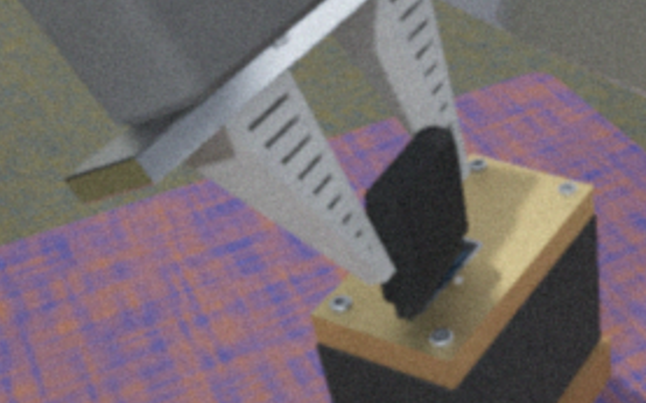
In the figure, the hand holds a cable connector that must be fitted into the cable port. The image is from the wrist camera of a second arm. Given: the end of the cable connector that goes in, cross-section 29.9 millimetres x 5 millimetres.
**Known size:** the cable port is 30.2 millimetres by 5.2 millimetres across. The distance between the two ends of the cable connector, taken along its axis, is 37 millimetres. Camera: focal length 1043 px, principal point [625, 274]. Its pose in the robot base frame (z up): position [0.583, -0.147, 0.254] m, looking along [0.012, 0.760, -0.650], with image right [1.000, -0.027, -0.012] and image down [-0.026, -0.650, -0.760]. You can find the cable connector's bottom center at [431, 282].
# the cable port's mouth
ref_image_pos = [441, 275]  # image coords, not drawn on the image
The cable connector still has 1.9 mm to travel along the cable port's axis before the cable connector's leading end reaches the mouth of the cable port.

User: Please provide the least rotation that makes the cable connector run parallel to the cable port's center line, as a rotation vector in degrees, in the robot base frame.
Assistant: [0, 0, 0]
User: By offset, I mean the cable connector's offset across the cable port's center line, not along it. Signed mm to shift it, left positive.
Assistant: -2.8 mm
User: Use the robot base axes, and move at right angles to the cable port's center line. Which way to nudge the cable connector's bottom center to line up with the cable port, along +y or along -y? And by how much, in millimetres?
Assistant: +y, 4.9 mm
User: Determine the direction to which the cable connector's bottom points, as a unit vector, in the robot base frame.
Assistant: [0.00, 0.00, -1.00]
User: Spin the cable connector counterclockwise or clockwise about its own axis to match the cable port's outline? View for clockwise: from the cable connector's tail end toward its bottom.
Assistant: clockwise
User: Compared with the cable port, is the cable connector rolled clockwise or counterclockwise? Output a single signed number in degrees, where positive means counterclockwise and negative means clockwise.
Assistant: 6
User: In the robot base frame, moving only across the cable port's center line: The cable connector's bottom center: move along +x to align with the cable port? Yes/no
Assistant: yes
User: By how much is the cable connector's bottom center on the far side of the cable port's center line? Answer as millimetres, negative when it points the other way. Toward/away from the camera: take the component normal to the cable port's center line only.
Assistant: -4.4
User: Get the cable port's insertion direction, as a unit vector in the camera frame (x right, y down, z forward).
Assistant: [0.01, 0.76, 0.65]
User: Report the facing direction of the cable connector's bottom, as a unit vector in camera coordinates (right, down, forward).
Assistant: [0.01, 0.76, 0.65]
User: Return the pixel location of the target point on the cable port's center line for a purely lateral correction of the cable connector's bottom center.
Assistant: [440, 269]
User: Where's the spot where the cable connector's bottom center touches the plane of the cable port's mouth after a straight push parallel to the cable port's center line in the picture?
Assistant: [432, 287]
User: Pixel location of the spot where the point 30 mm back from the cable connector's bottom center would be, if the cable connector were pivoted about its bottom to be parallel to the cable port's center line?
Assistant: [414, 186]
